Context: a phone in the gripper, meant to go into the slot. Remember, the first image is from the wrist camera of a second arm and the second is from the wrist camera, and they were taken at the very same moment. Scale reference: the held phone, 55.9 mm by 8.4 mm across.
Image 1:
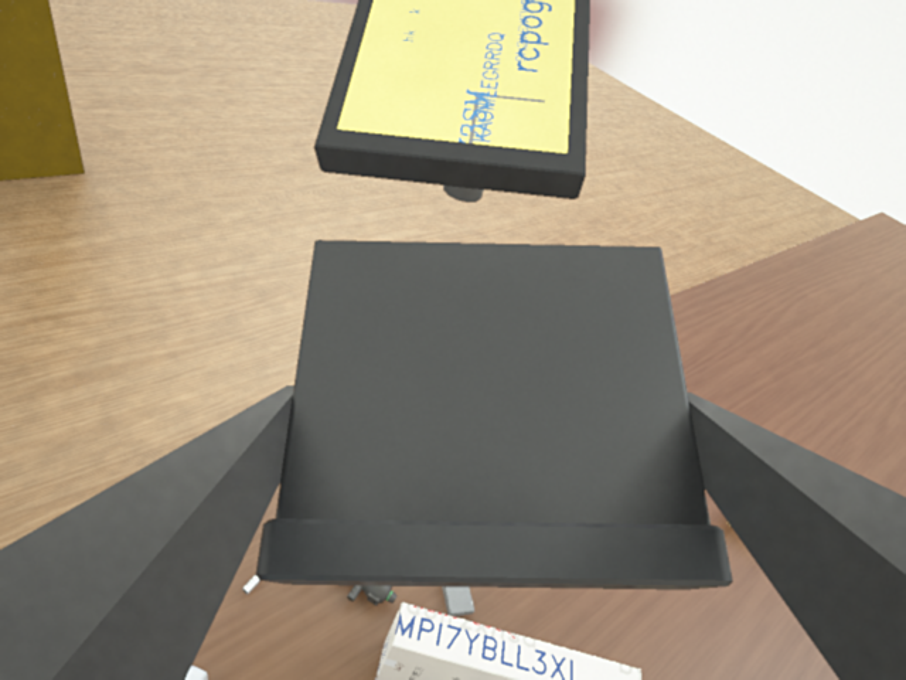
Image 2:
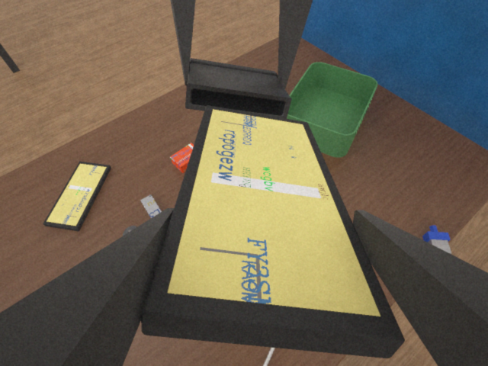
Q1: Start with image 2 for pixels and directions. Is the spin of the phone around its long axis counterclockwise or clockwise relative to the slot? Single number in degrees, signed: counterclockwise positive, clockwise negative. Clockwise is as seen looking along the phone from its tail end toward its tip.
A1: 0.0
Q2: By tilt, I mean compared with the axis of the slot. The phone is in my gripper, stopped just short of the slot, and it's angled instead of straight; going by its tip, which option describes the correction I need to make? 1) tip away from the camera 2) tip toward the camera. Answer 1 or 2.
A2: 2
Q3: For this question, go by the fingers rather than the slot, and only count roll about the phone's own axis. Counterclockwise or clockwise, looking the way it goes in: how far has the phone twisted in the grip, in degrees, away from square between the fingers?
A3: clockwise, 9.3 degrees
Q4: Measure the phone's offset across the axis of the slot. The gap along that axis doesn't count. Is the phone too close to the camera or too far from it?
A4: Too far
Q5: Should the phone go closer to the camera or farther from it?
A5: Closer
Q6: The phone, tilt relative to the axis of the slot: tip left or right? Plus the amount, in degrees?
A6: Right, 5.6 degrees
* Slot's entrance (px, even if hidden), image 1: (486, 266)
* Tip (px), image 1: (448, 173)
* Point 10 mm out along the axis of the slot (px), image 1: (485, 223)
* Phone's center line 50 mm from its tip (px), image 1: (473, 17)
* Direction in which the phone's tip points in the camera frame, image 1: [-0.12, 0.90, -0.43]
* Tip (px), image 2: (256, 120)
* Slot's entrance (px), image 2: (239, 103)
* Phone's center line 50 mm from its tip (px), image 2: (260, 168)
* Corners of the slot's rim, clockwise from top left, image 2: (191, 89), (286, 102), (282, 116), (190, 104)
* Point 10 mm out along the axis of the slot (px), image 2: (240, 109)
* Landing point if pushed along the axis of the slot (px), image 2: (251, 105)
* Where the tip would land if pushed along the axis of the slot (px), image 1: (446, 266)
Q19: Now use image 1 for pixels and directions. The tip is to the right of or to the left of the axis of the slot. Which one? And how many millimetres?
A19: Left, 7.6 mm
